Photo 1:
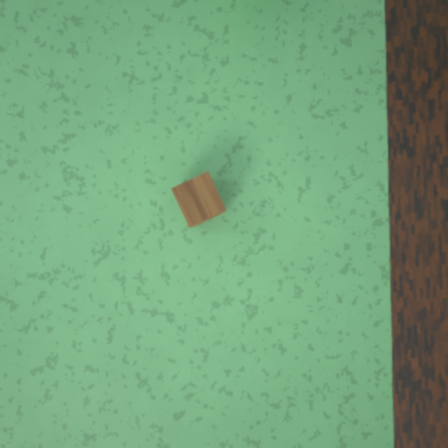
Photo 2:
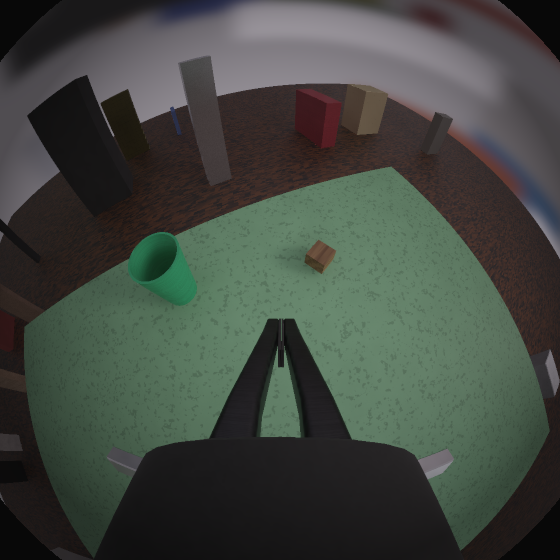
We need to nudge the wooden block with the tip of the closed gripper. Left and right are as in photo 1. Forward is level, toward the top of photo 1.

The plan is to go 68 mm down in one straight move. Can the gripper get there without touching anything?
Yes
